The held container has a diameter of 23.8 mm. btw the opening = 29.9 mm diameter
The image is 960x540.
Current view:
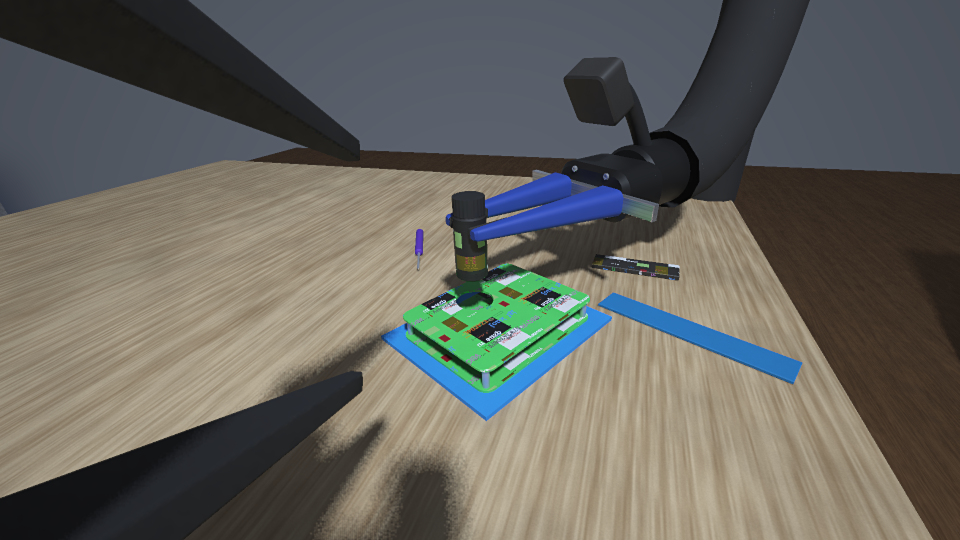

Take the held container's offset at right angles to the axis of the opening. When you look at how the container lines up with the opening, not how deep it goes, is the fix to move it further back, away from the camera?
Yes
